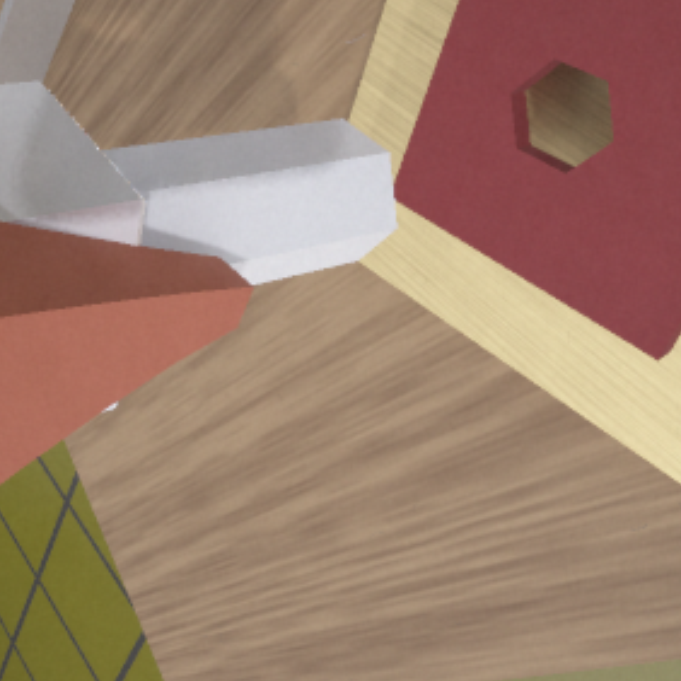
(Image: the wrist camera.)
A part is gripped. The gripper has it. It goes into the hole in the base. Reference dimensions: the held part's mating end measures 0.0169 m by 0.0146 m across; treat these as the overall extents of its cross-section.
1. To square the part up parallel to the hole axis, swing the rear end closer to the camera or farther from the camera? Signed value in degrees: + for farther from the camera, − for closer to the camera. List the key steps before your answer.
If it were straight, the part would be seen about 40° from end-on
It's seen about 51° from end-on
Its rear end leans 51 - 40 = 11° farther from the camera, so its tip points closer to the camera
So: -11
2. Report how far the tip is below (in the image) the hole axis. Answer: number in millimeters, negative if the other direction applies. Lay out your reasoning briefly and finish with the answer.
Tip at [350, 190], hole at [560, 116]
Gap along the axis ≈ 47.5 mm
Pushed straight in, it lands at [548, 141]
Its miss has a component of 21.6 px down in the image
Scale that way ≈ 6.61 px/mm
Offset = 21.6 / 6.61 = 3.3 mm
So: 3.3
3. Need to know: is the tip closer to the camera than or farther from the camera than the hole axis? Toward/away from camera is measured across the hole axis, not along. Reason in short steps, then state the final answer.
Tip at [350, 190], hole at [560, 116]
Gap along the axis ≈ 47.5 mm
Pushed straight in, it lands at [548, 141]
Its miss has a component of 16.9 px farther from the camera
Scale that way ≈ 6.41 px/mm
Offset = 16.9 / 6.41 = 2.6 mm
So: Farther
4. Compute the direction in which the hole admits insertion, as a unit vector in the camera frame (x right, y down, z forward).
[0.75, -0.17, 0.63]
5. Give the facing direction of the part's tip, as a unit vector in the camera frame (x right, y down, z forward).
[0.87, -0.15, 0.47]
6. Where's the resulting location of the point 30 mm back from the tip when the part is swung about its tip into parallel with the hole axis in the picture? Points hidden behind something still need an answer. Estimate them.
[151, 239]
